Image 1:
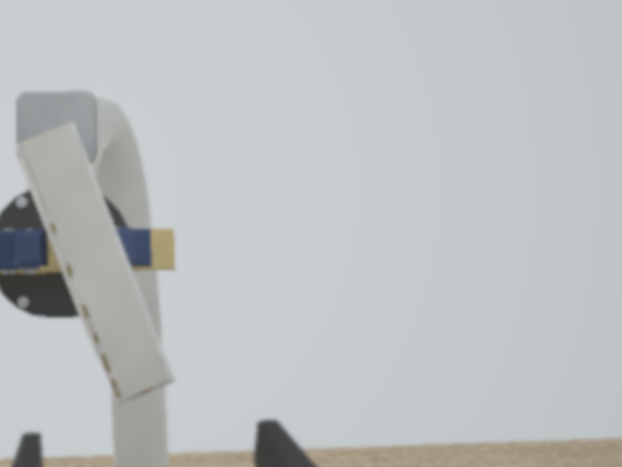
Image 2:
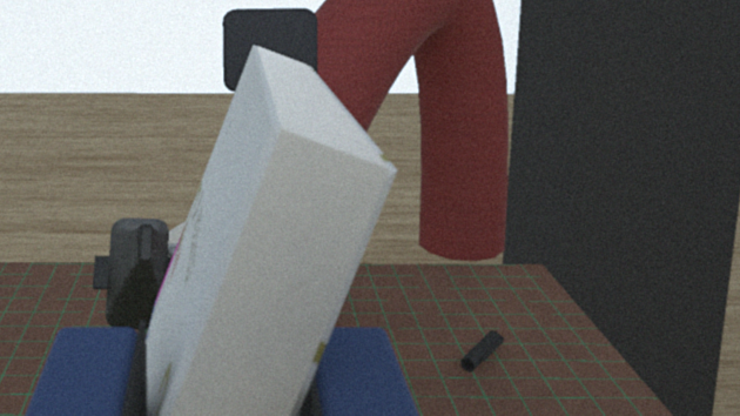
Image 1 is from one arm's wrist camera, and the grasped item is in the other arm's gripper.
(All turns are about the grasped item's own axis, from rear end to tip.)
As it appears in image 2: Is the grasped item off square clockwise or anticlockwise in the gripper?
clockwise
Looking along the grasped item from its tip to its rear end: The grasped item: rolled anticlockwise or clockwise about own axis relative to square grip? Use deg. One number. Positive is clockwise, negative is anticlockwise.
-21
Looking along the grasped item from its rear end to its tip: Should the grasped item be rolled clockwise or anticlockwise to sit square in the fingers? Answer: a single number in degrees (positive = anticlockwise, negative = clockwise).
21
